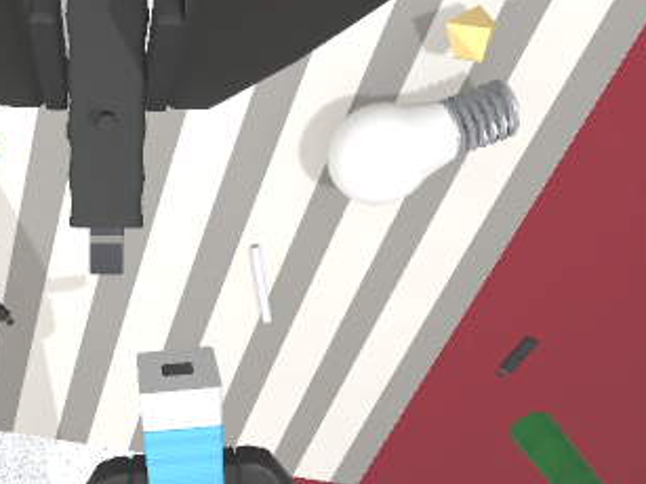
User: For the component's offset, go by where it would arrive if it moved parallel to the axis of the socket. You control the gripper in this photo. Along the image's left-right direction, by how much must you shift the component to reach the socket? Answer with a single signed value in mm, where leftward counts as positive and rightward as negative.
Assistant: -7.5 mm
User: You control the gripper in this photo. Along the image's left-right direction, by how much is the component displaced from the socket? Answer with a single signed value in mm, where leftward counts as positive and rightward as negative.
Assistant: +7.5 mm
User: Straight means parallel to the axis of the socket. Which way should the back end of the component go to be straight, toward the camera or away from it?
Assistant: Toward the camera, by 9°.
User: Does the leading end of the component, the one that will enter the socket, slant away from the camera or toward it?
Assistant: toward
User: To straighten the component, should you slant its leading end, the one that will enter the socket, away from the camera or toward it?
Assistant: away
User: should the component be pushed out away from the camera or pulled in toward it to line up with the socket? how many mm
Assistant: pushed out away from the camera, 6.6 mm
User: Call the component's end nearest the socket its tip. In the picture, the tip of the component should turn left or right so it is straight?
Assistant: right
